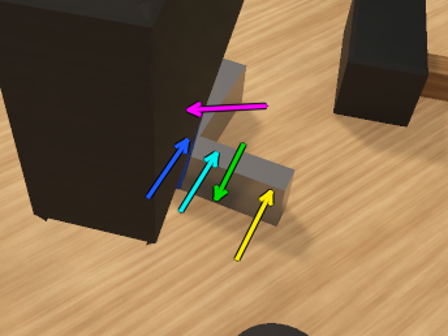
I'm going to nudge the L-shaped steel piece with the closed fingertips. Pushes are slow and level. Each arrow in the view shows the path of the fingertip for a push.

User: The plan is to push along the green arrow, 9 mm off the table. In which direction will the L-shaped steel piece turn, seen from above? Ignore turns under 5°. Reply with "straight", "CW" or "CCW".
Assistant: CW
